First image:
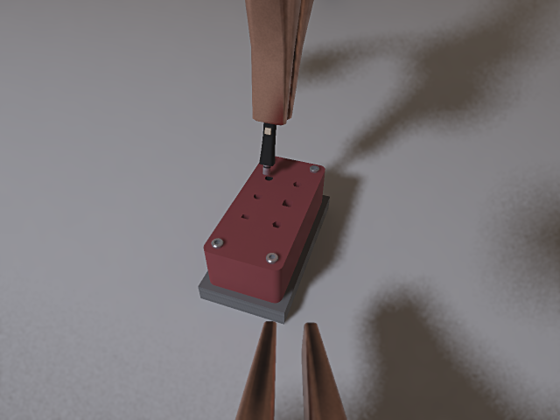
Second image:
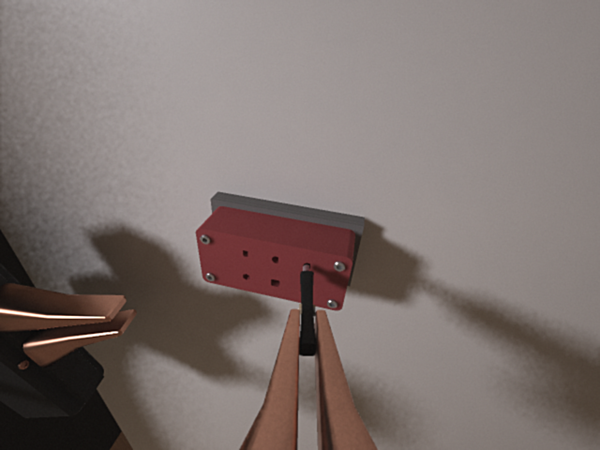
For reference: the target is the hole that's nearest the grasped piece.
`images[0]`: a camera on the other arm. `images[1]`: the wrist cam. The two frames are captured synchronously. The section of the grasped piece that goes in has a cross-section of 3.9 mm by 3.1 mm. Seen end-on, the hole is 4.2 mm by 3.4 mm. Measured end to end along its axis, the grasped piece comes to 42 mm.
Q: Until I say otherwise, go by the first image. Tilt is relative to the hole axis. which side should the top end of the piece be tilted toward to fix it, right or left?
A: left

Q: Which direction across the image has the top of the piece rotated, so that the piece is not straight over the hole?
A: Right

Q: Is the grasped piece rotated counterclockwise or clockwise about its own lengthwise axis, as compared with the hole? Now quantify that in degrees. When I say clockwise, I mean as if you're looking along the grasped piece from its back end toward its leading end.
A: Can't tell exactly from this view: probably between 22° clockwise and 10° counterclockwise. I'd look again from closer, or from another side.

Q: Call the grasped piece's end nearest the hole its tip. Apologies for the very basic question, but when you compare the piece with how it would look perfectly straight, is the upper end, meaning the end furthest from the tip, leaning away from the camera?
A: Yes

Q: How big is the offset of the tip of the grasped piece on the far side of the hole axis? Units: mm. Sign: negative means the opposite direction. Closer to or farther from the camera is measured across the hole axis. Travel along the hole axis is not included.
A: 0.5
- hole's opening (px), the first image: (269, 178)
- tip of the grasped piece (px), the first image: (266, 173)
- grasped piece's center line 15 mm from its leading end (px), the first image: (268, 146)
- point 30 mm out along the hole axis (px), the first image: (268, 128)
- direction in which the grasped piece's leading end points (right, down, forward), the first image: [-0.09, 0.85, 0.52]
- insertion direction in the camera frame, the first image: [0.00, 0.74, 0.68]
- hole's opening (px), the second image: (307, 266)
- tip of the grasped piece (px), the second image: (306, 267)
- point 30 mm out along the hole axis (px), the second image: (292, 315)
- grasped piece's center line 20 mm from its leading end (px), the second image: (307, 301)
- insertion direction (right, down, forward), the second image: [0.22, -0.53, 0.82]
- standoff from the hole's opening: 2.6 mm
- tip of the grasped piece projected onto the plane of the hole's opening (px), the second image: (307, 264)
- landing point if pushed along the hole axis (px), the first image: (266, 177)
